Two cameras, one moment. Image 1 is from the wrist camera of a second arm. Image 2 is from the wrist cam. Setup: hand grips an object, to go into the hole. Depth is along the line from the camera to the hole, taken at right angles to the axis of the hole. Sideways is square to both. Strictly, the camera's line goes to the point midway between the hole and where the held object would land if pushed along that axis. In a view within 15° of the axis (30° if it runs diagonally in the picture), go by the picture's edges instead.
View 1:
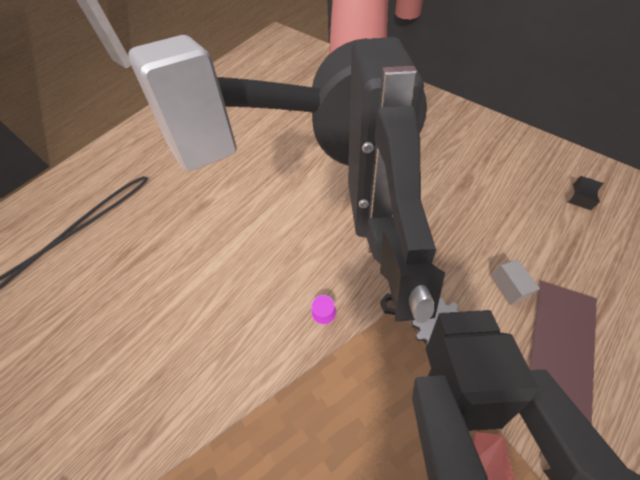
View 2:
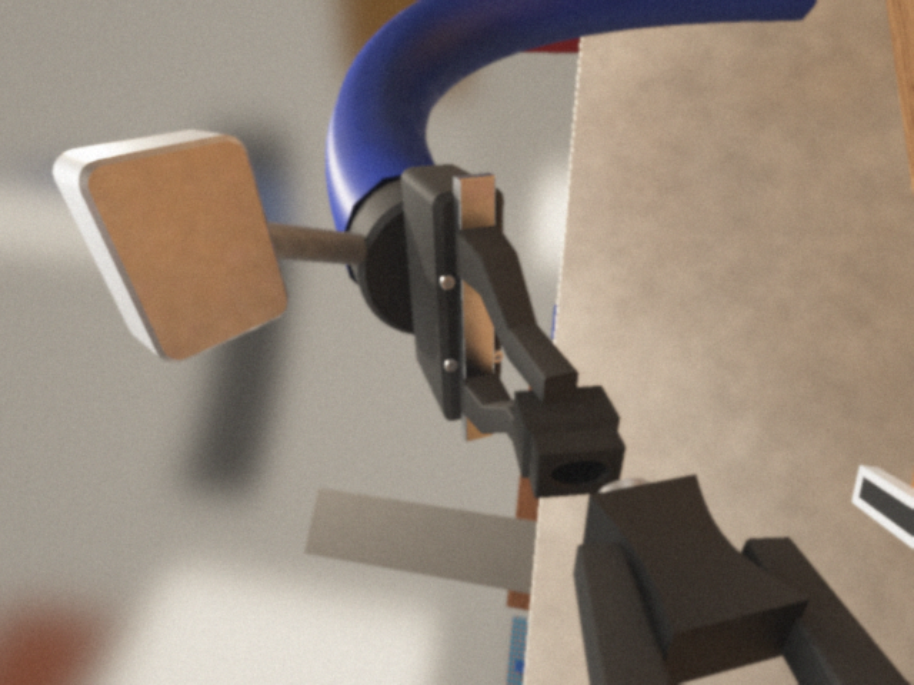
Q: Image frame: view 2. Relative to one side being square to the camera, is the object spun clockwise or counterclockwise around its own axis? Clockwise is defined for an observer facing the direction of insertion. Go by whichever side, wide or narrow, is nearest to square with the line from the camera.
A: Clockwise
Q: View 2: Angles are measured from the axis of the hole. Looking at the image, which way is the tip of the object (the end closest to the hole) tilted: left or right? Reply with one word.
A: left
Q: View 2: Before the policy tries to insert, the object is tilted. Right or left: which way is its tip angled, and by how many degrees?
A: Left, 8 degrees
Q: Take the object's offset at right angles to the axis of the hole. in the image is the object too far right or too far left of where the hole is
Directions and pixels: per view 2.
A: too far right
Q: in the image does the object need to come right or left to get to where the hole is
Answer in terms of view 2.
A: left
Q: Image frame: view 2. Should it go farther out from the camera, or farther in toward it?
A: Farther out from the camera, 2.9 mm.
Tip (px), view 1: [424, 311]
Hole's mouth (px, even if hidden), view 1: [455, 330]
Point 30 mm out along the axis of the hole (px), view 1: [427, 255]
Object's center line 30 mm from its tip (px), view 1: [400, 253]
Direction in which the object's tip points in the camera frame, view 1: [0.07, 0.59, -0.81]
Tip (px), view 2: [623, 490]
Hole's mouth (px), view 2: [579, 474]
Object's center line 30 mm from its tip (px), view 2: [723, 633]
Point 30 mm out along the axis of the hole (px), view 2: [629, 599]
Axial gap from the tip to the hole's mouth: 10.5 mm
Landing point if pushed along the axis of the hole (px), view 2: [605, 454]
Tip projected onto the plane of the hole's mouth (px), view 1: [433, 340]
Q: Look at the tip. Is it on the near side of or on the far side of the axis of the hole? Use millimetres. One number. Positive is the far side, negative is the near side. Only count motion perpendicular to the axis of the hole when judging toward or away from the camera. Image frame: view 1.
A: 3.1
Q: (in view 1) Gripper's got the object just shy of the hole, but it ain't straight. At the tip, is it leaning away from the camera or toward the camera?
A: Toward
